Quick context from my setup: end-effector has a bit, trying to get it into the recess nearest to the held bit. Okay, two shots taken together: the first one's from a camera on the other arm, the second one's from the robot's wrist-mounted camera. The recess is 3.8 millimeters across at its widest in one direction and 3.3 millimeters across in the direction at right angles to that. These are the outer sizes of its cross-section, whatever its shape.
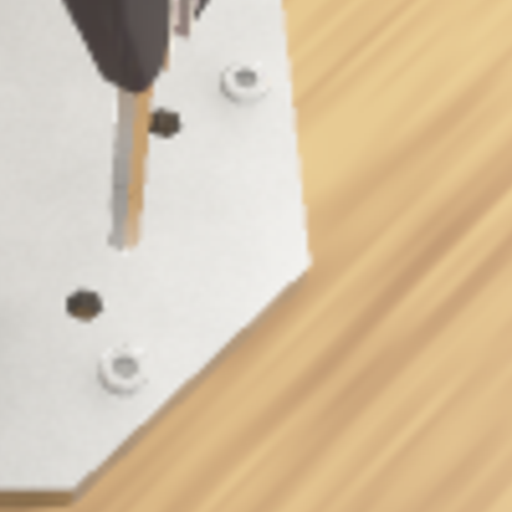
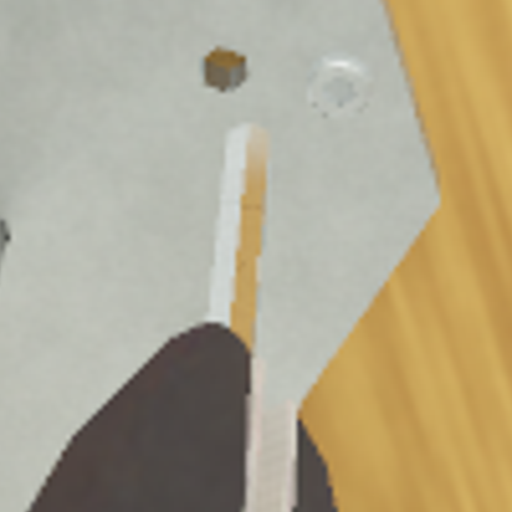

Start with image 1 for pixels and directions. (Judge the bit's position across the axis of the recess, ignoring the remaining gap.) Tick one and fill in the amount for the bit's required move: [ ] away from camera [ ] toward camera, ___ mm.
Away from camera, 1 mm
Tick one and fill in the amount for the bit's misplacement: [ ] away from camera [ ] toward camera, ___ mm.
Toward camera, 1 mm
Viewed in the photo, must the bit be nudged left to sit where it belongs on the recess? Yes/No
Yes
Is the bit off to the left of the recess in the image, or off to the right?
It's off to the right.
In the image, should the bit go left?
Yes
